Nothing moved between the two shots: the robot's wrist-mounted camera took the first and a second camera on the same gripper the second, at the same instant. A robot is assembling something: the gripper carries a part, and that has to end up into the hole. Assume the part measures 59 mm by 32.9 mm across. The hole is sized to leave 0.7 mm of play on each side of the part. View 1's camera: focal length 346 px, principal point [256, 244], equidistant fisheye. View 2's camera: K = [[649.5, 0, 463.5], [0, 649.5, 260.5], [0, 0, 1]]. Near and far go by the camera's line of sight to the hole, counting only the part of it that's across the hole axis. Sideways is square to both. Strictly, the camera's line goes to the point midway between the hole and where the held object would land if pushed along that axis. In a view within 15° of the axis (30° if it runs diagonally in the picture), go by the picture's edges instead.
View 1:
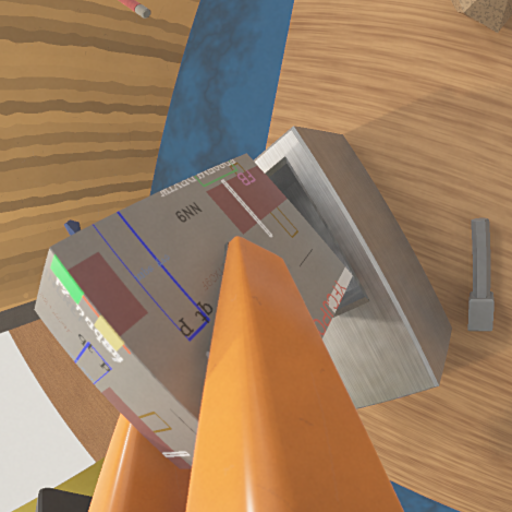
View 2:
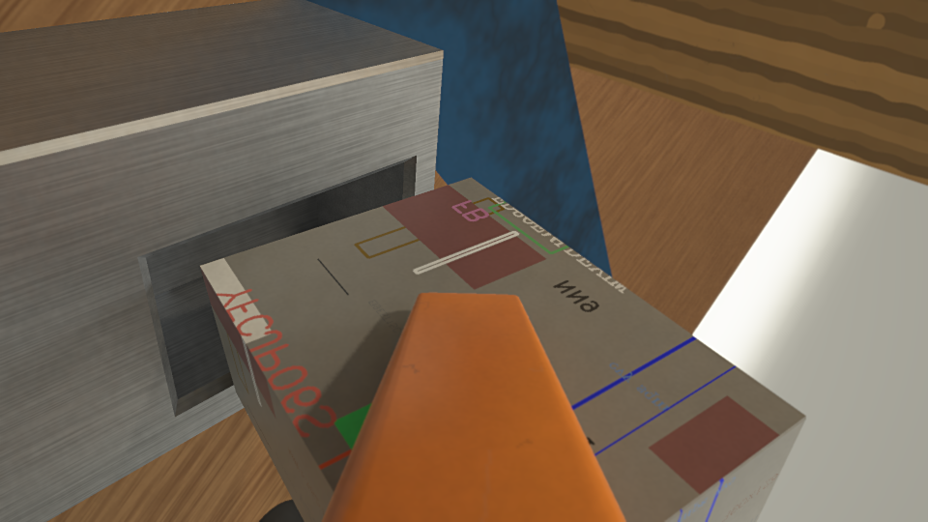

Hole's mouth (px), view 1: [291, 249]
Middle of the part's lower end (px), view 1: [272, 237]
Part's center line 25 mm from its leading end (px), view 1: [240, 268]
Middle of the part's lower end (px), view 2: [356, 281]
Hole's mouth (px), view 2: [304, 276]
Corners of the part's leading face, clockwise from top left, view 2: [199, 264], [470, 176], [468, 293], [235, 391]
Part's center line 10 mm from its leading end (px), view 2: [378, 306]
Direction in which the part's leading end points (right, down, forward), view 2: [-0.56, -0.49, 0.66]
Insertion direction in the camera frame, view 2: [-0.74, -0.43, 0.52]
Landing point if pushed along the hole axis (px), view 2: [331, 264]
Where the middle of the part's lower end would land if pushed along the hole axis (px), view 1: [283, 233]
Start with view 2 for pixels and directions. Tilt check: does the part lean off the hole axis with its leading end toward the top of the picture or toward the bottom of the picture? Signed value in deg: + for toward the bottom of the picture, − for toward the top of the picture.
-10
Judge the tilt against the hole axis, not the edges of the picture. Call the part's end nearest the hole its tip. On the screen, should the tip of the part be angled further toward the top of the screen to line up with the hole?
No
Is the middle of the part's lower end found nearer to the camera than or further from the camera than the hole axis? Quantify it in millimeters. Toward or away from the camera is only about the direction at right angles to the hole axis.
4.8 mm further
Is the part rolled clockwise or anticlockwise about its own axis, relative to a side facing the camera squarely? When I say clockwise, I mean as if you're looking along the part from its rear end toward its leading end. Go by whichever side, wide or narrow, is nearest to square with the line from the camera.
Clockwise
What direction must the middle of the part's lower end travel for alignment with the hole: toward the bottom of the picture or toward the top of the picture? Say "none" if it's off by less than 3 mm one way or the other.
Down
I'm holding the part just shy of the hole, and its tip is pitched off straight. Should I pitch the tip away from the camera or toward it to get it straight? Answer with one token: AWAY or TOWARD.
TOWARD
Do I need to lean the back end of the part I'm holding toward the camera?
No.
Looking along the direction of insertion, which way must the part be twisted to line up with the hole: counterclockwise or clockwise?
clockwise
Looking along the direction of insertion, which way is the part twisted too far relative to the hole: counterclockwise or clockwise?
counterclockwise
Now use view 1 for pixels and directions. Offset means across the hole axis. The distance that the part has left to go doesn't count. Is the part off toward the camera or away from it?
away
